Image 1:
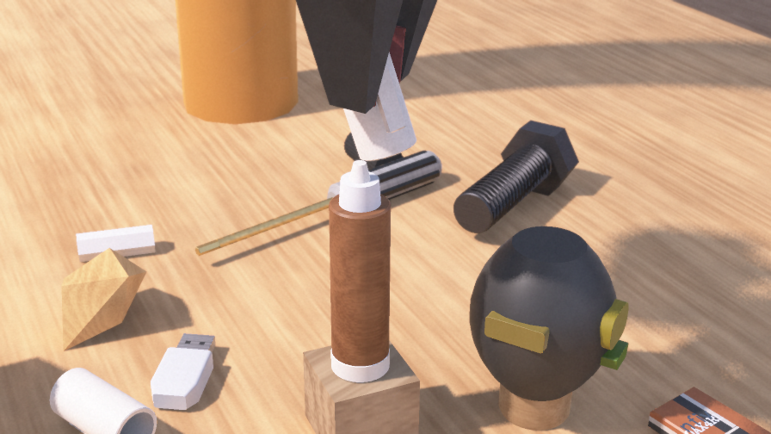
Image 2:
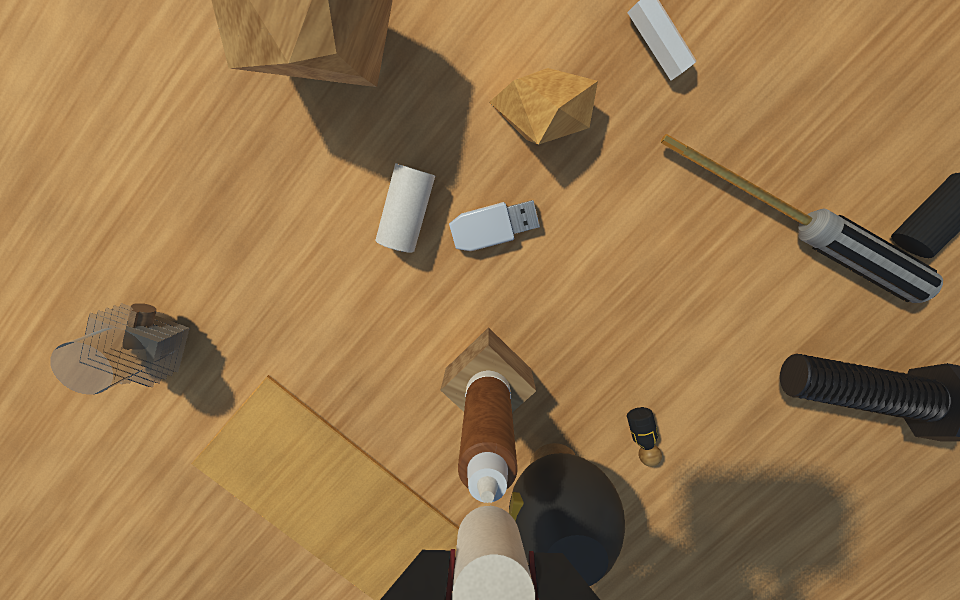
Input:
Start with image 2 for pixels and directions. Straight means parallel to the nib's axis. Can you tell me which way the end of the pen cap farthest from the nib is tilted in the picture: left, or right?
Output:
Right

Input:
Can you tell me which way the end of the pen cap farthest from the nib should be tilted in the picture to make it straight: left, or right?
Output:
Left

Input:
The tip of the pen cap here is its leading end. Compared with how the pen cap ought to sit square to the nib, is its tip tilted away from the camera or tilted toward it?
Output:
Away from the camera

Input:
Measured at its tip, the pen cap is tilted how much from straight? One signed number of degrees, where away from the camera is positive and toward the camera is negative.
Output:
+20°

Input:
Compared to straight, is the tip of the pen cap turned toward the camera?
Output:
No

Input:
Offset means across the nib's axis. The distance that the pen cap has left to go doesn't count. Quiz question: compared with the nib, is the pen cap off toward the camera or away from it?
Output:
Away from it

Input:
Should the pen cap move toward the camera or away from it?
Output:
toward
